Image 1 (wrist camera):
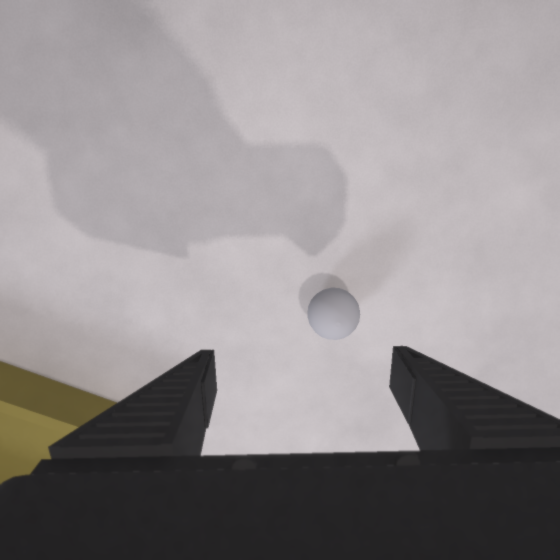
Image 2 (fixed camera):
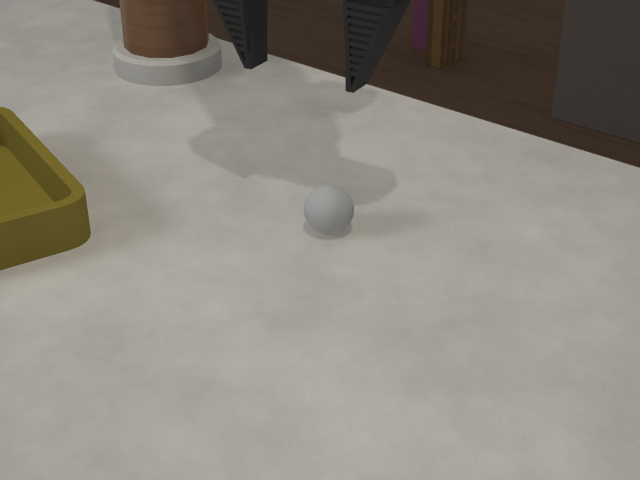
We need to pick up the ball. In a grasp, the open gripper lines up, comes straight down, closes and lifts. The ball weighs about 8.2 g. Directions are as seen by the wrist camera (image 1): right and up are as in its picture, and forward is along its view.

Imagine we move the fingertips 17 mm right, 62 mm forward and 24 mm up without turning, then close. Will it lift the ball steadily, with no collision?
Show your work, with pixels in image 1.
Open fingertips: (268, 296) and (387, 294)
Their height above the table: 24 mm
Way in: clear.
The fingers overlap it by 4 mm from their tips.
They meet a corner or a slope.
That's too steep for friction to hold.
Answer: No
